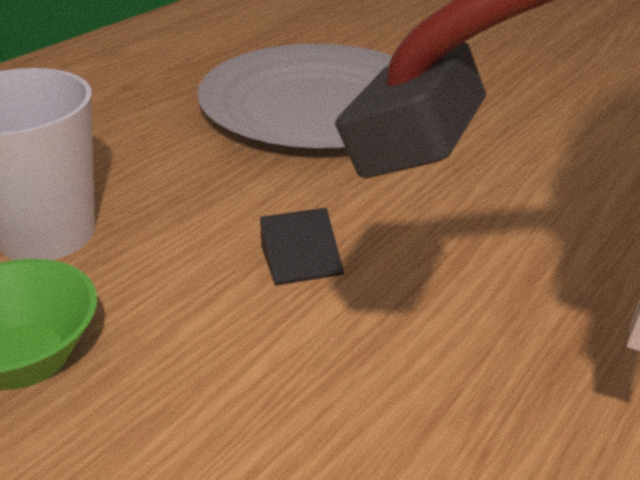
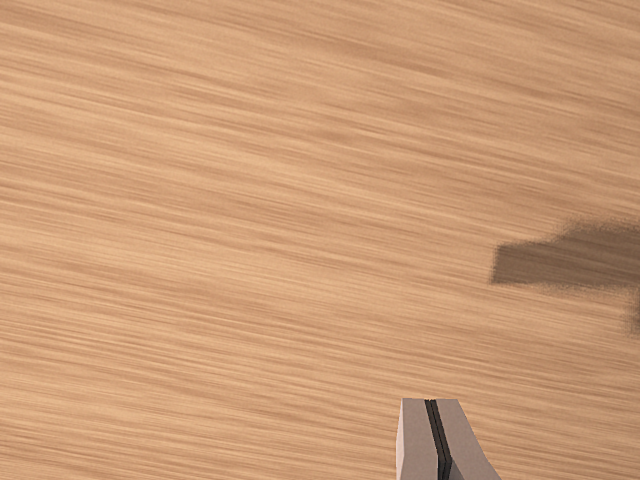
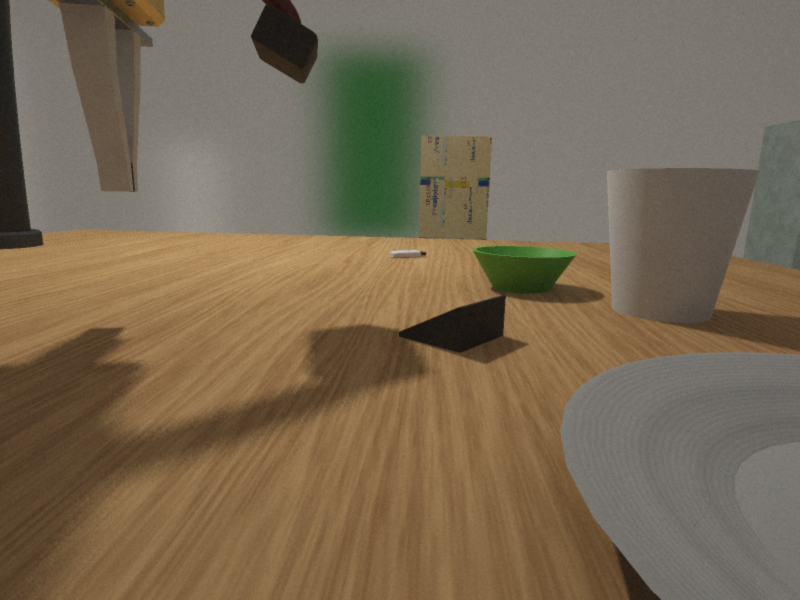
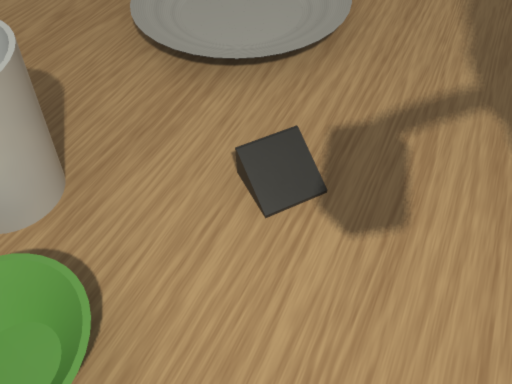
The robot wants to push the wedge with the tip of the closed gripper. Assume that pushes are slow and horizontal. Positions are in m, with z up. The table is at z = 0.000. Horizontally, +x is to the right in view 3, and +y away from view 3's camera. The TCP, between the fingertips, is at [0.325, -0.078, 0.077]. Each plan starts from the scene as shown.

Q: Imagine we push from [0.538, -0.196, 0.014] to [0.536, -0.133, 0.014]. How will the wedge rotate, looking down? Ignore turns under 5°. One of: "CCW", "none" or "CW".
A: CW

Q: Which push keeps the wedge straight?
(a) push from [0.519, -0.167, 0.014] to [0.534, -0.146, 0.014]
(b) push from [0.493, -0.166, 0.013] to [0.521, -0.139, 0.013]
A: (b)

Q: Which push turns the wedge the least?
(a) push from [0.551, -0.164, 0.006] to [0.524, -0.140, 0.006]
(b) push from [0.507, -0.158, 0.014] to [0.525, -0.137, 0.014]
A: (b)

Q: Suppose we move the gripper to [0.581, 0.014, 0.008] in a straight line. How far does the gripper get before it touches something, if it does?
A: About 0.259 m
